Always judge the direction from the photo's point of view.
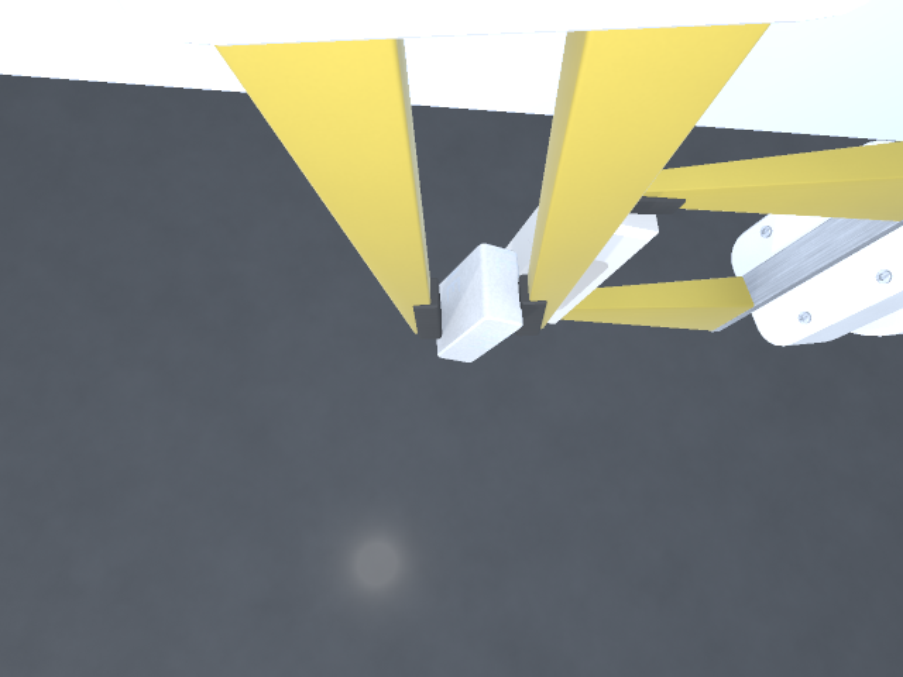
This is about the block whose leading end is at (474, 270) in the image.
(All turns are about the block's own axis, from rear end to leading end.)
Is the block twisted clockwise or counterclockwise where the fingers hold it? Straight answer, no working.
Clockwise
